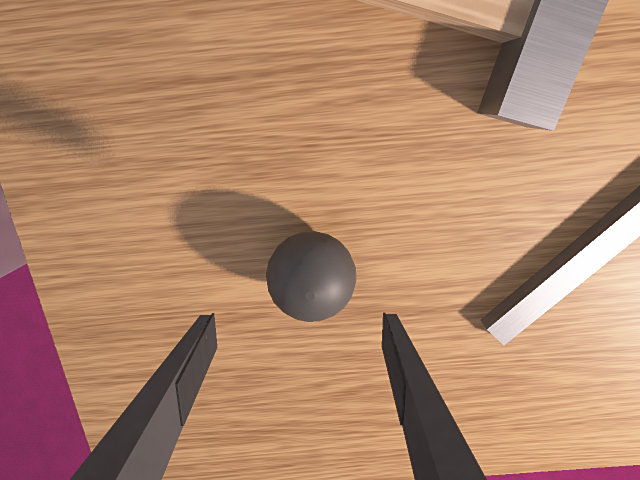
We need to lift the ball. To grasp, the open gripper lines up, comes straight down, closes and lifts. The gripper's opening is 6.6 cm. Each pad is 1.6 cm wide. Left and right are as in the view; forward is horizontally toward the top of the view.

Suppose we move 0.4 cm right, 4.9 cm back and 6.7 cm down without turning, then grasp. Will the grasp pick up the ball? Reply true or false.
false

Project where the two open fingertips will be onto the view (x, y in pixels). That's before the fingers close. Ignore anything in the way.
(257, 345) and (370, 345)

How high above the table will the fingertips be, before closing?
3.2 cm

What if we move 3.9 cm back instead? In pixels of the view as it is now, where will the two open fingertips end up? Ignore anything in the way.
(223, 411) and (377, 411)

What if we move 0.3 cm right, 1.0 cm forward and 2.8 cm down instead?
(235, 279) and (381, 278)

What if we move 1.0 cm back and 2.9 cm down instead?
(232, 318) and (373, 317)

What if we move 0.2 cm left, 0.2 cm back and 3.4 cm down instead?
(230, 296) and (368, 296)
